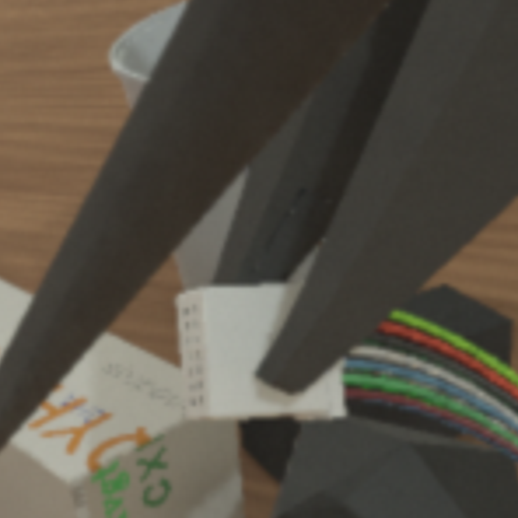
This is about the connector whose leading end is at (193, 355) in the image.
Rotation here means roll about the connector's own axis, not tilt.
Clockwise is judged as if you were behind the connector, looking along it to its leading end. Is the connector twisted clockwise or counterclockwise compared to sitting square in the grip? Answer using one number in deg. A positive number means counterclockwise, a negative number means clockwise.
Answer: -28
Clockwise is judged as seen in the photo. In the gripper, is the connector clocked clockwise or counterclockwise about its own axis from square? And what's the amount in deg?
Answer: 28° counterclockwise
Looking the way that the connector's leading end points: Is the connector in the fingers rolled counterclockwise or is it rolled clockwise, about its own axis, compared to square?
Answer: Clockwise
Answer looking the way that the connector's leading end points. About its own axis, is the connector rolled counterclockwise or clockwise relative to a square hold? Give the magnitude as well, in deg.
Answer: 28° clockwise
